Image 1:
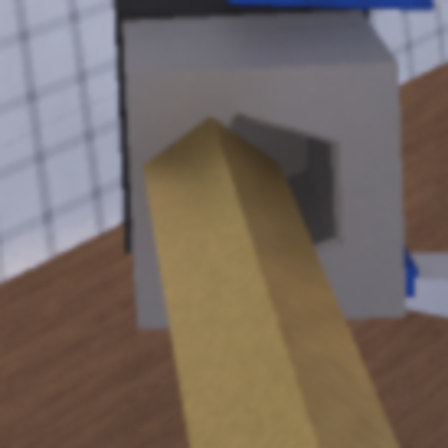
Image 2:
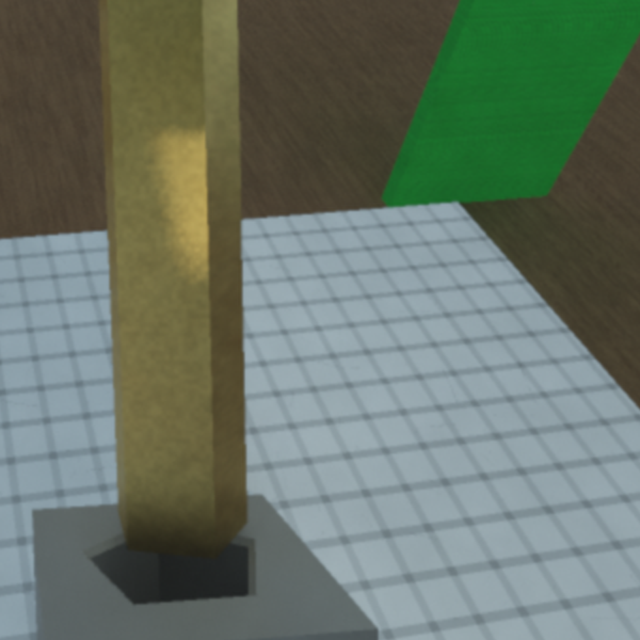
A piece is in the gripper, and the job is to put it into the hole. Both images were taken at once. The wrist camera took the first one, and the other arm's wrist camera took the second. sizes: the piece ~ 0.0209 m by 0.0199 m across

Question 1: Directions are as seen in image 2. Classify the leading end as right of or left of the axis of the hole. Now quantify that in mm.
right, 0.7 mm
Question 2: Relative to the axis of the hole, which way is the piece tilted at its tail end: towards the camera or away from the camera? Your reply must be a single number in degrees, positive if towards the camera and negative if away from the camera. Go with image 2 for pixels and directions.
+2
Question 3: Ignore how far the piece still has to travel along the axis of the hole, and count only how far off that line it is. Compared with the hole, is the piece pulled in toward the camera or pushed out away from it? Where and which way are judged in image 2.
Pushed out
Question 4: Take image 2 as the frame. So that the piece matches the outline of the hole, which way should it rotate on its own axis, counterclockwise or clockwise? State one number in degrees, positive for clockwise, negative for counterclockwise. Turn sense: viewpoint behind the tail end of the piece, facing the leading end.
-20
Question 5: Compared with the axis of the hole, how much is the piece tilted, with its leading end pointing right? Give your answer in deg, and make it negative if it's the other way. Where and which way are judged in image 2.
0
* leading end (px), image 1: (210, 185)
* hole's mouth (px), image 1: (267, 196)
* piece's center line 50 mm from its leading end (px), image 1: (261, 362)
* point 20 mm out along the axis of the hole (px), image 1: (285, 255)
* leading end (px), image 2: (178, 526)
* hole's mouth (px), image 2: (175, 558)
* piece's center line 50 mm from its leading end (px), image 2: (169, 211)
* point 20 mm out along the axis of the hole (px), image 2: (171, 425)
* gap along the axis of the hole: 0.8 mm
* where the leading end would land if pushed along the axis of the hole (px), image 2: (178, 531)
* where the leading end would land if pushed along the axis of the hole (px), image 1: (210, 182)
